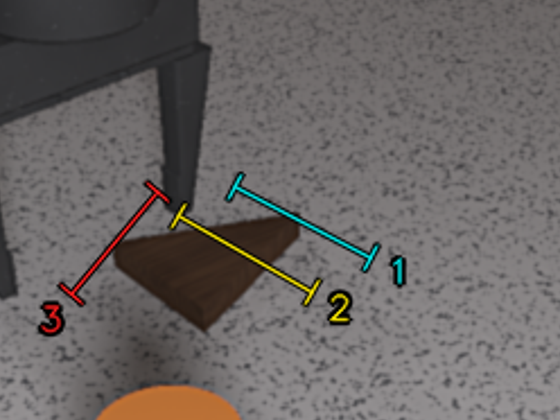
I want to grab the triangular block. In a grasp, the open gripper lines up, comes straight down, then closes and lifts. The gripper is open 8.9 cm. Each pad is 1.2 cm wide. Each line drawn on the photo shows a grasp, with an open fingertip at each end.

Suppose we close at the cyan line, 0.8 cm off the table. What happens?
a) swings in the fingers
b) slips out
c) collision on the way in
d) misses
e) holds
e
